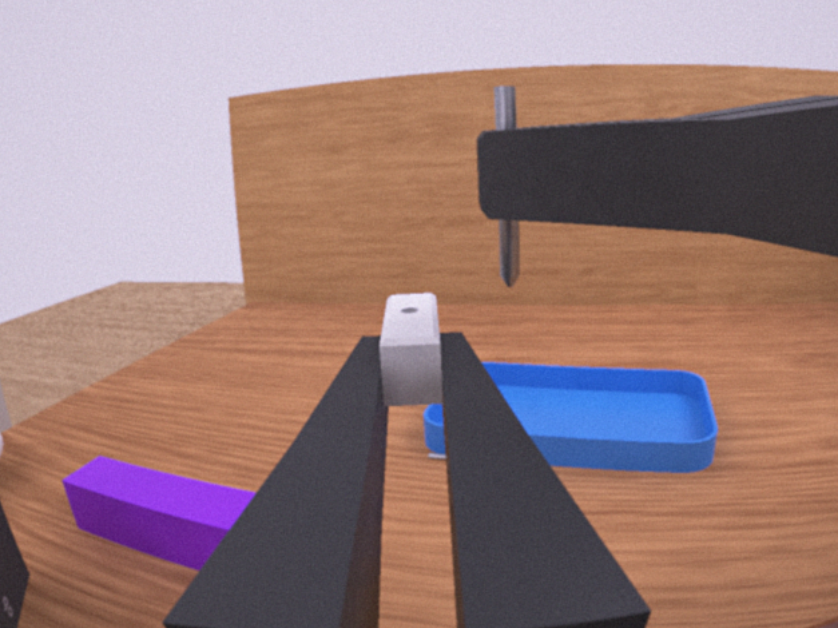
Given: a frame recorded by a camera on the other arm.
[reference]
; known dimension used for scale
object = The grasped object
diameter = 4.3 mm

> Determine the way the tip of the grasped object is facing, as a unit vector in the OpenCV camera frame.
[0.05, 0.97, 0.25]
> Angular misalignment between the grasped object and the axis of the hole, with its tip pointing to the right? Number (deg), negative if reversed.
0.0
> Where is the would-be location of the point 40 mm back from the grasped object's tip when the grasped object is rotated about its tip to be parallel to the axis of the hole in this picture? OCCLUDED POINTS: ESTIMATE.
x=504, y=94
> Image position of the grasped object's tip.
x=510, y=286
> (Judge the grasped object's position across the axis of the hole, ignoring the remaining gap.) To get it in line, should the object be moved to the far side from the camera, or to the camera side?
To the far side from the camera, 18 mm.
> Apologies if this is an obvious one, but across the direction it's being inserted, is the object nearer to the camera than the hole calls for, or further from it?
nearer
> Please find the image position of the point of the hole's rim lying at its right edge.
x=418, y=310
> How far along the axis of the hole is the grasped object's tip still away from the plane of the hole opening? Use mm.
11 mm
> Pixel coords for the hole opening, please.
x=409, y=310
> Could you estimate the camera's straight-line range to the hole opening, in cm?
14.5 cm
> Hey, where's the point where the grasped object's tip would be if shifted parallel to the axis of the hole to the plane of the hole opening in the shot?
x=510, y=332
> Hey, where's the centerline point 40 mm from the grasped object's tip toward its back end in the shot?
x=504, y=94
